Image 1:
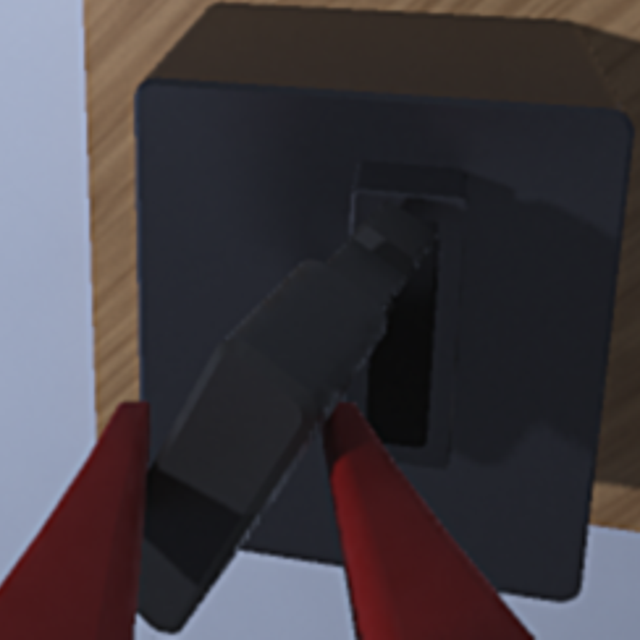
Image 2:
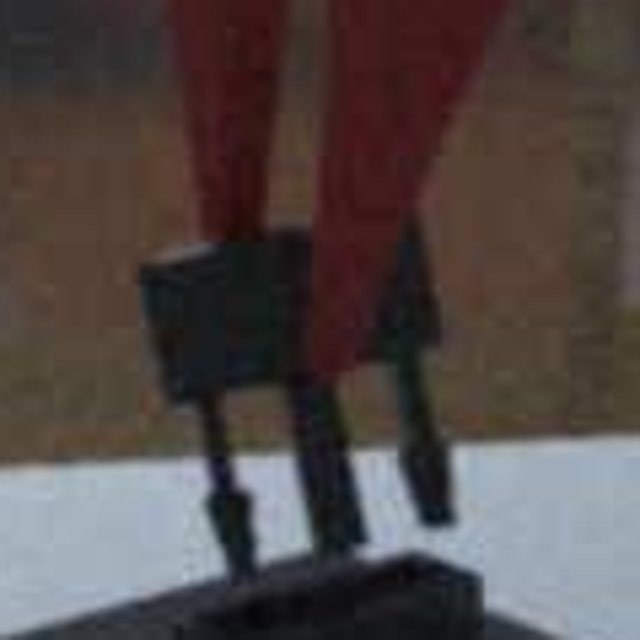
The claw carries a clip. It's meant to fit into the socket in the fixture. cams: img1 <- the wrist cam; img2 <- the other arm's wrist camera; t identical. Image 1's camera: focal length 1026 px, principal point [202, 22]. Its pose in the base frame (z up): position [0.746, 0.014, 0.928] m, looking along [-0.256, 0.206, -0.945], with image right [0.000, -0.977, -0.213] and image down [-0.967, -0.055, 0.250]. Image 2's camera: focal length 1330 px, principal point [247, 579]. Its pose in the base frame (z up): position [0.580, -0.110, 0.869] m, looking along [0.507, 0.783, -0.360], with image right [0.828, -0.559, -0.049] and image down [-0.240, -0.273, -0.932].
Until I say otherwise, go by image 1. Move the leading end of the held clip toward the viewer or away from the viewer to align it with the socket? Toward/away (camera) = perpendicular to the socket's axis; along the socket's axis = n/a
Away

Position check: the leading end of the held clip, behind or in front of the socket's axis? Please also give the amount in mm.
5.7 mm in front

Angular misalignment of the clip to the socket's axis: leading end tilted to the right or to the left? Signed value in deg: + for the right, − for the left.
18

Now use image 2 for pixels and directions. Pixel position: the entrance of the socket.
[332, 596]

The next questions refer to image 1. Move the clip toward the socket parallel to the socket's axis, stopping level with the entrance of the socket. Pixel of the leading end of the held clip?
[361, 289]

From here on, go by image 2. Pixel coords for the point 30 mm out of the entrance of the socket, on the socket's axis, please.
[325, 360]

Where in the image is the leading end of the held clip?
[342, 550]

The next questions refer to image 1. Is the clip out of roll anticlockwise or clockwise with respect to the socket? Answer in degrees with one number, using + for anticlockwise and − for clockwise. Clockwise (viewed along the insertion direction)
-25

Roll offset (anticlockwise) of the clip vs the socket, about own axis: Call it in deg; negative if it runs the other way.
-25

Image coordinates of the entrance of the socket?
[401, 335]

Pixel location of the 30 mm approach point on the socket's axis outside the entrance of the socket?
[393, 492]

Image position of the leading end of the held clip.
[359, 301]

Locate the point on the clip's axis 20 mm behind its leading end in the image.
[291, 384]

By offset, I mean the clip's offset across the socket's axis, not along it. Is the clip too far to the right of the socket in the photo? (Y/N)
N

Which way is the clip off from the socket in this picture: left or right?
left

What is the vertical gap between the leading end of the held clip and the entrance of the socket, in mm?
3.2

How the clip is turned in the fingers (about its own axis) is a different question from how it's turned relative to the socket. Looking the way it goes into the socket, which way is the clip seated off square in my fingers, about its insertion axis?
Clockwise

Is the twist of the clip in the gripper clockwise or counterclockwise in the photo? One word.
clockwise

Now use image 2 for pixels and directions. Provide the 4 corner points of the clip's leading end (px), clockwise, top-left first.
[229, 575], [442, 523], [458, 525], [235, 579]

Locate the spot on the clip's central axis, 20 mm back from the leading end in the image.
[308, 400]

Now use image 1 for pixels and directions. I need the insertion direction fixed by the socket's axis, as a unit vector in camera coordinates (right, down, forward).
[0.21, -0.25, 0.94]

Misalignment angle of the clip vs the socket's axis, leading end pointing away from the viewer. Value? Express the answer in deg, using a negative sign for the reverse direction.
-1

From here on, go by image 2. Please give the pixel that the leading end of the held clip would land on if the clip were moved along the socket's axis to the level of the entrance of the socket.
[342, 573]
